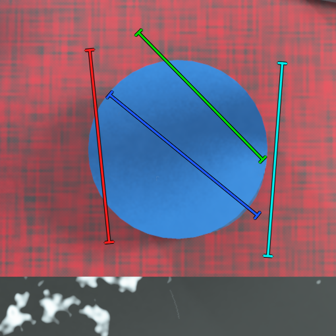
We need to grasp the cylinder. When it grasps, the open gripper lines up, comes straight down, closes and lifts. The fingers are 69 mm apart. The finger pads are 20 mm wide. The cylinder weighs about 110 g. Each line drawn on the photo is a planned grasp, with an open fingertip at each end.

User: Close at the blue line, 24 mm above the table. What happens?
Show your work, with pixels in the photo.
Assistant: Open fingertips: [109, 94] and [257, 215]
Way in: clear.
The fingers overlap it by 18 mm from their tips.
Width at the pads: 59 mm
Once gripped, the pads press on it head-on.
Weight: about 110 g
Center of mass: [184, 155], 0 mm horizontally from the middle of where it's gripped
The pads can hold that.
Answer: It's held firmly, and lifts cleanly.
